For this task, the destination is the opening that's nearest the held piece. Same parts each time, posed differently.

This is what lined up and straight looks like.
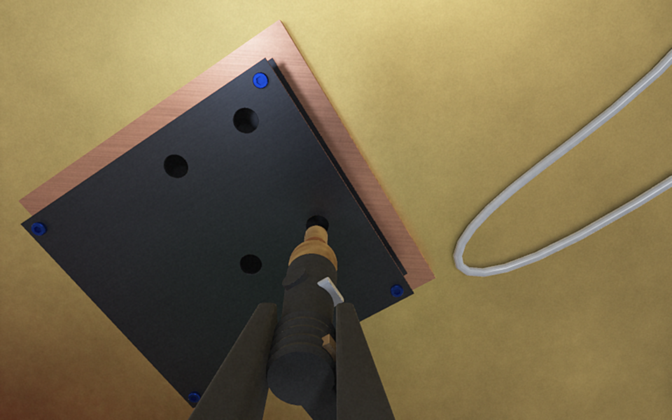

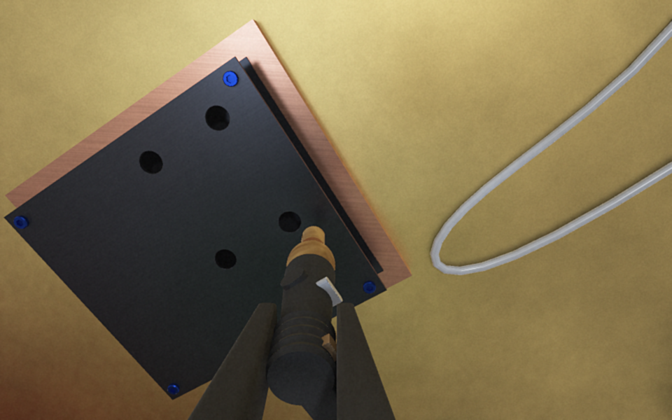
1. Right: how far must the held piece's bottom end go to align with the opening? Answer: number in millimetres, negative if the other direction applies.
-10

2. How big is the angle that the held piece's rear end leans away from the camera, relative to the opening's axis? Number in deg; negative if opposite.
-1

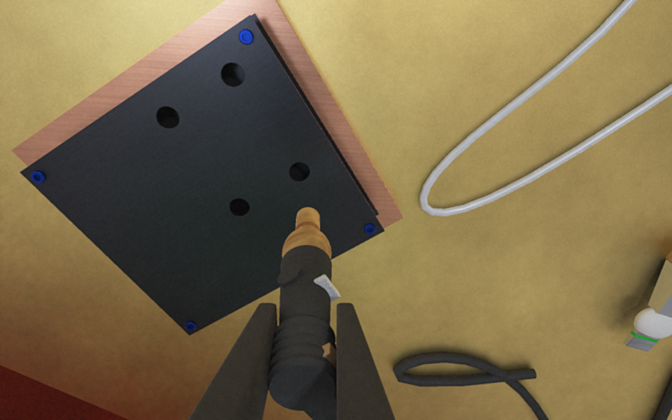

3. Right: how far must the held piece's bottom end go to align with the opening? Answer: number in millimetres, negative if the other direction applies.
-3

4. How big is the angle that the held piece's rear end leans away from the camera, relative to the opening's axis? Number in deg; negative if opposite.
1

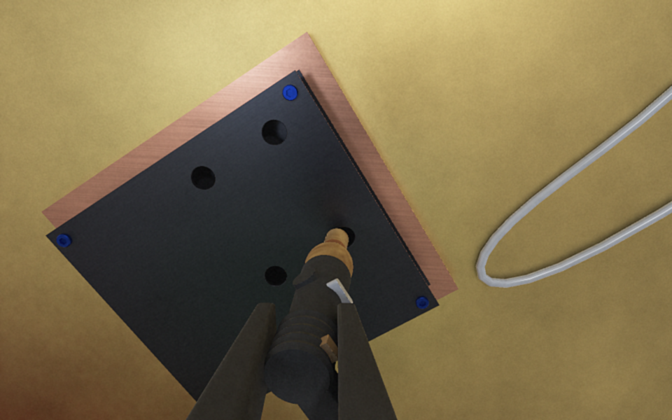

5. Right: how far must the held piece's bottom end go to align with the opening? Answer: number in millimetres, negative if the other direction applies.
2

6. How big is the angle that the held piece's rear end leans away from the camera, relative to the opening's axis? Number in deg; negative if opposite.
0

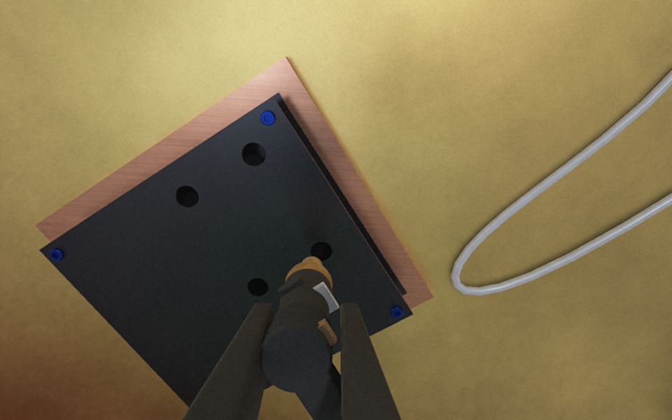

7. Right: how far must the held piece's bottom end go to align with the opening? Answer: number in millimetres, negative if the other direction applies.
3

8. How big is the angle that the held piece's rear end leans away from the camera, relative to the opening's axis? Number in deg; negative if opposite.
-13

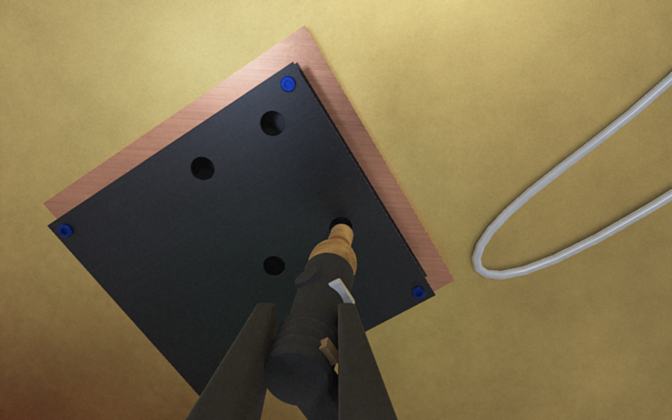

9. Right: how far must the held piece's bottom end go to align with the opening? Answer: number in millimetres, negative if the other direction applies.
-1

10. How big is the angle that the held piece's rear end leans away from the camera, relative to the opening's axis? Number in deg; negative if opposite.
2

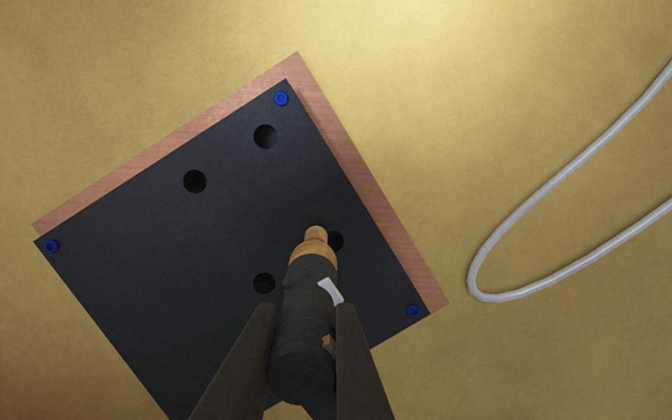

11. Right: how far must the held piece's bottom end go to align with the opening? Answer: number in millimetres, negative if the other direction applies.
6

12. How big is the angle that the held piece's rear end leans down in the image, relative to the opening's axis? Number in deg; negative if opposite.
10

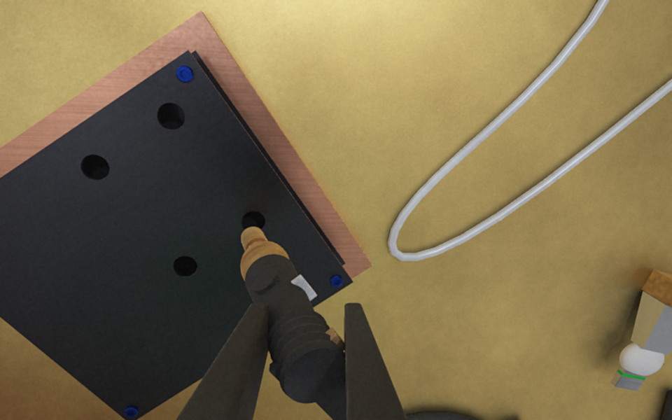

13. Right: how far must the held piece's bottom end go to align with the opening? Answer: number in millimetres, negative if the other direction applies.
0
